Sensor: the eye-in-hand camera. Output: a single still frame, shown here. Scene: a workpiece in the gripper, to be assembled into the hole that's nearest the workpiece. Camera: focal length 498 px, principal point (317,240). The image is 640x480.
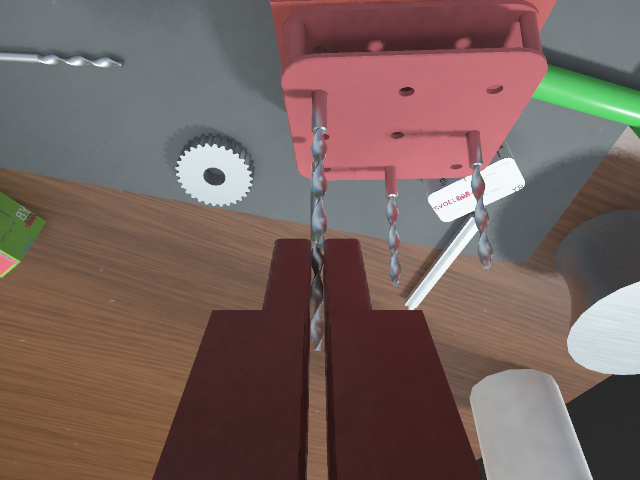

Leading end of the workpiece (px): (317,163)
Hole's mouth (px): (322,137)
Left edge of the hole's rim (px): (315,137)
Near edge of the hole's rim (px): (322,133)
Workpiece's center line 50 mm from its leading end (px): (317,293)
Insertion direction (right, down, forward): [0.00, -0.95, 0.30]
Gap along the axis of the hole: 10 mm
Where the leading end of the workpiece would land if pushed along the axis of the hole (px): (317,139)
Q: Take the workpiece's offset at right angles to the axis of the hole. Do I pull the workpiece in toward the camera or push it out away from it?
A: Pull it in toward the camera, 2 mm.
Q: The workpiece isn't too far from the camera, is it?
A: Yes, it is.
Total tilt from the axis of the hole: 0°
